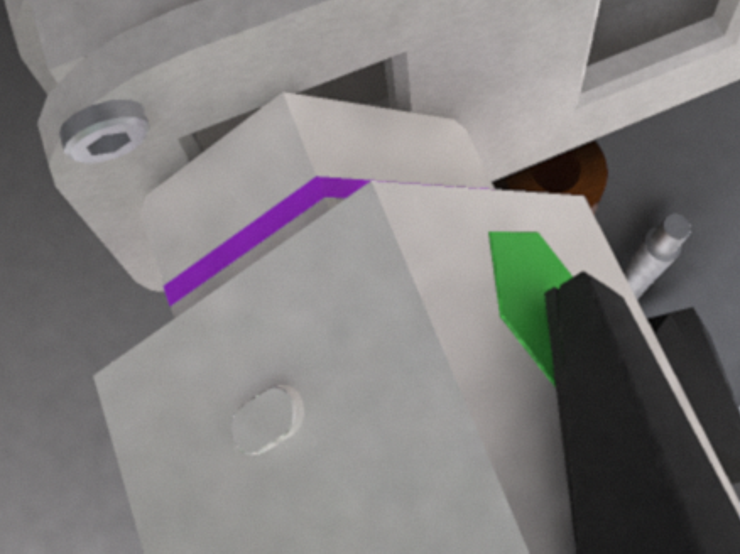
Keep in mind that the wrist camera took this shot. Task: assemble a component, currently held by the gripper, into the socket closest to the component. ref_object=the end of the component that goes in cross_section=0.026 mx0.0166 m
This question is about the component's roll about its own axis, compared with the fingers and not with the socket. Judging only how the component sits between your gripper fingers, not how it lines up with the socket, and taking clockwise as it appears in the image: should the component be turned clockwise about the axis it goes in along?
No
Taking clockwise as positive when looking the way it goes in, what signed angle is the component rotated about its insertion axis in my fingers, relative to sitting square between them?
4°
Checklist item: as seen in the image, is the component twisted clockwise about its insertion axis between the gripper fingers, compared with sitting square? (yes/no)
Yes
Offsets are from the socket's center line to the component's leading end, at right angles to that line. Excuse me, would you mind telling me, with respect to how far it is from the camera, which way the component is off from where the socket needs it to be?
Too near the camera
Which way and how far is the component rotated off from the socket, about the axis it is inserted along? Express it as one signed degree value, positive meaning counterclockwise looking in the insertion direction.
+35°
